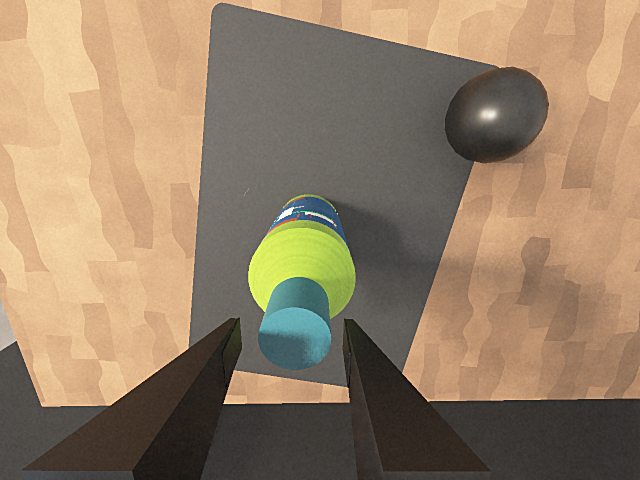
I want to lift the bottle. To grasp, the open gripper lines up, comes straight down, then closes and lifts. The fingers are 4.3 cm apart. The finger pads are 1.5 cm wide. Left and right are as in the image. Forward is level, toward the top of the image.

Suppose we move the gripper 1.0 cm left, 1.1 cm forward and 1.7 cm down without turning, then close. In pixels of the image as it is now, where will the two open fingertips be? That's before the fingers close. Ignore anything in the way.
[226, 290] and [318, 290]

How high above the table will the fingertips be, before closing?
15.1 cm

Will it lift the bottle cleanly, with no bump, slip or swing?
No

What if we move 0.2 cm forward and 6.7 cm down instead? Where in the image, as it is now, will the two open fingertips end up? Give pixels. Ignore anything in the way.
[267, 267] and [334, 267]

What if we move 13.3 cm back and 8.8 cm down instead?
[280, 404] and [330, 405]
